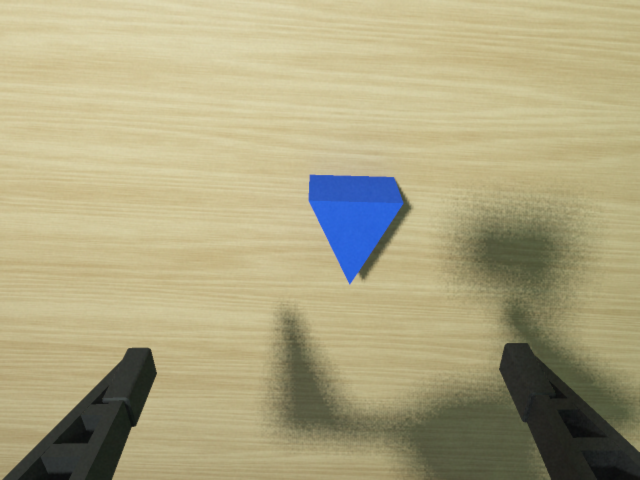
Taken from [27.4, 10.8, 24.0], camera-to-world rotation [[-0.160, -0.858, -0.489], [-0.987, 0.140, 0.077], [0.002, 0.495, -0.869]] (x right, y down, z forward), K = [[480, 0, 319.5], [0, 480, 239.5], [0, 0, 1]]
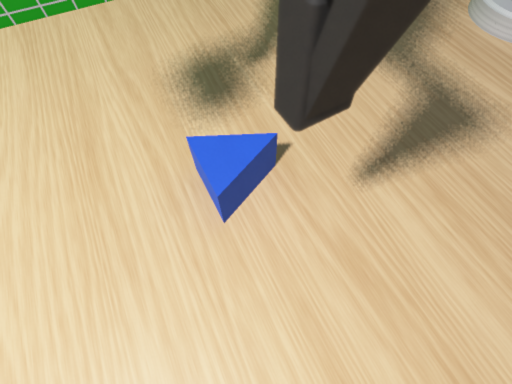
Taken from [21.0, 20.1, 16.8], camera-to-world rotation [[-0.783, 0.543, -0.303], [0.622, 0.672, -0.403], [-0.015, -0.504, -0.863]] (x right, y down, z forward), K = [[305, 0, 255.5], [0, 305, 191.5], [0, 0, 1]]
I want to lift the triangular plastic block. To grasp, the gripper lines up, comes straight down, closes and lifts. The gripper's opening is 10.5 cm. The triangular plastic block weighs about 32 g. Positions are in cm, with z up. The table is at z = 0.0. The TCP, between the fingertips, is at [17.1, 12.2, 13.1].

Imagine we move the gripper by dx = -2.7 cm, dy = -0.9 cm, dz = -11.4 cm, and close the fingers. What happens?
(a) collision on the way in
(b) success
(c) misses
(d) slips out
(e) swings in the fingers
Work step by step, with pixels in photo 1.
Open fingertips: [251, 244] and [447, 242]
Their height above the table: 1.7 cm
Way in: clear.
The fingers overlap it by 1.5 cm from their tips.
Width at the pads: 1.9 cm
Once gripped, the pads press on it about 25° from head-on.
Weight: about 32 g
Center of mass: [351, 216], 1.5 cm horizontally from the middle of where it's gripped
The pads can hold that.
Answer: b
